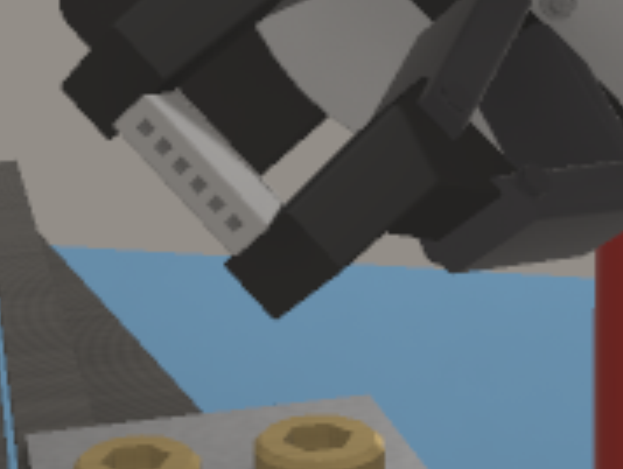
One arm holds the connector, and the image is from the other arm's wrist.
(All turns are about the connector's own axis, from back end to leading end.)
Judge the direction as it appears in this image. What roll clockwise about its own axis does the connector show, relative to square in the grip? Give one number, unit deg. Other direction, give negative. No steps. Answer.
0
